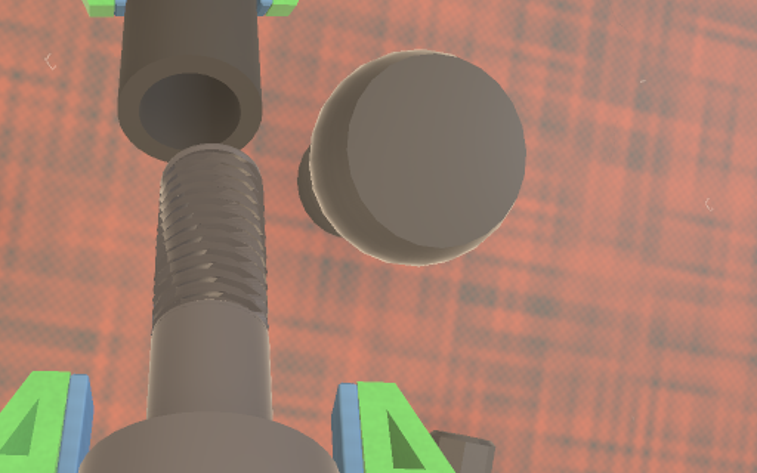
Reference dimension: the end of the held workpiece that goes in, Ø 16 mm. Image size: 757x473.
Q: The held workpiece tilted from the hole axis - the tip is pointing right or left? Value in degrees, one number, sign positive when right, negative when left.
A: 1

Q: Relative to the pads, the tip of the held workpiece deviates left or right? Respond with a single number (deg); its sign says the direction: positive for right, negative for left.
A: -1

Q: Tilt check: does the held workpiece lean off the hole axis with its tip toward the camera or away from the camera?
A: Away

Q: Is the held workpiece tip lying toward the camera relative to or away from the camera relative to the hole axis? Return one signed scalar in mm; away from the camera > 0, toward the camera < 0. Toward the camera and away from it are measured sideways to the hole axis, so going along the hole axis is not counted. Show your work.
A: Tip at [211, 181], hole at [189, 113]
Gap along the axis ≈ 20.2 mm
Pushed straight in, it lands at [210, 93]
Its miss has a component of 19.9 px toward the camera
Scale that way ≈ 4.54 px/mm
Offset = 19.9 / 4.54 = 4.4 mm
So: -4.4

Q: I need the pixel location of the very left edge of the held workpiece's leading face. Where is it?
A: [164, 180]

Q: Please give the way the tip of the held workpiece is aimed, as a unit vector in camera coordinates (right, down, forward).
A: [0.01, -0.74, 0.68]

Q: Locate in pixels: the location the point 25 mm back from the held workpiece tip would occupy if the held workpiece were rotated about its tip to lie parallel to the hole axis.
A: [212, 311]

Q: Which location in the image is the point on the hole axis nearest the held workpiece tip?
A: [189, 200]
